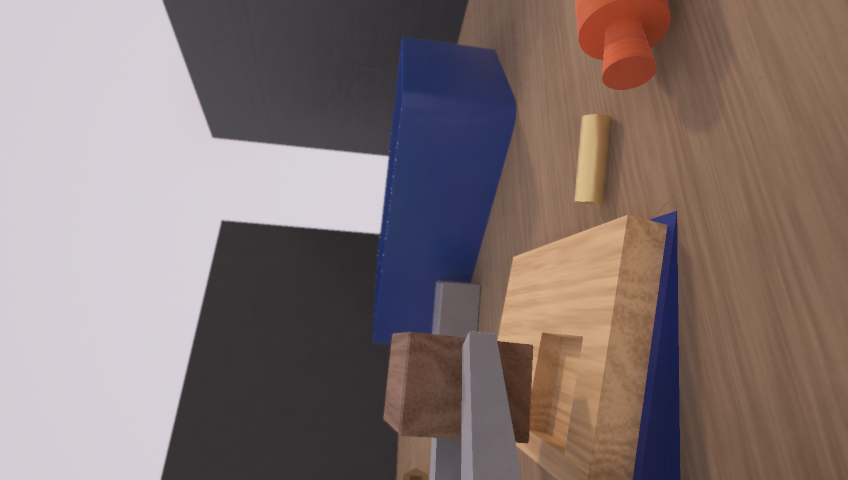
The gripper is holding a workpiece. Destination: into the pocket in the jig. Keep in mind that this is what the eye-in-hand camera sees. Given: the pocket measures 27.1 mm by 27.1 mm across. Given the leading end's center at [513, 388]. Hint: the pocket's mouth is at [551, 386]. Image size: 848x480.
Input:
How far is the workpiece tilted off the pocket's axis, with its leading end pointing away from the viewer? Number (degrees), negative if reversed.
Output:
5
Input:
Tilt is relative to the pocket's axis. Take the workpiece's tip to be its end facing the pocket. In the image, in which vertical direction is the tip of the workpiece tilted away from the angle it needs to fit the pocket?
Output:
Up
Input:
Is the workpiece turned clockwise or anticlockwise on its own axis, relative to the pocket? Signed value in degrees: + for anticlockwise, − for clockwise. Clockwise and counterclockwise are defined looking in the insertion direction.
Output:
4
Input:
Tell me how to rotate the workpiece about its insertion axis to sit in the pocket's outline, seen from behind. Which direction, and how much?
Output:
Clockwise, 4 degrees
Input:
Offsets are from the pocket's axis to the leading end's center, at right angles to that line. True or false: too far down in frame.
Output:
True
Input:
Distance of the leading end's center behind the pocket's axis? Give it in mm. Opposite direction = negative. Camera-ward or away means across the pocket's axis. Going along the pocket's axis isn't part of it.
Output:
-2
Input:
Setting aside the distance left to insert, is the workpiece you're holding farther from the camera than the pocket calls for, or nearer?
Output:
Nearer
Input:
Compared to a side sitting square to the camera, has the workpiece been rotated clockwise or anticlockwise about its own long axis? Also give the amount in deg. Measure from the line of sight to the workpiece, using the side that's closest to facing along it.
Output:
3° clockwise
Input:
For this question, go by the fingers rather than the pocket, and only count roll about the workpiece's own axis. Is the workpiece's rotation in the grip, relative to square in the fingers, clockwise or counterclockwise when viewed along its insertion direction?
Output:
Clockwise
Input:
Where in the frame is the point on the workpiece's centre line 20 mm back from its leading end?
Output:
[436, 382]
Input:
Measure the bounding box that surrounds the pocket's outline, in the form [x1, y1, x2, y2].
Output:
[525, 332, 583, 455]
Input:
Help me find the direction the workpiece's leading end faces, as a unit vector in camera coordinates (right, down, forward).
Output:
[0.97, 0.14, 0.21]
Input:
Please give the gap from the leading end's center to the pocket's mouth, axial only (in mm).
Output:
11
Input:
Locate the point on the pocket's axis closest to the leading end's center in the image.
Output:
[512, 377]
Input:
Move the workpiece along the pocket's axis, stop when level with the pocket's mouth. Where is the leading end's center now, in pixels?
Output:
[553, 397]
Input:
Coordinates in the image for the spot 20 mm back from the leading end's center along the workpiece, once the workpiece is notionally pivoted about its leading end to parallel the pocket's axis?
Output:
[436, 372]
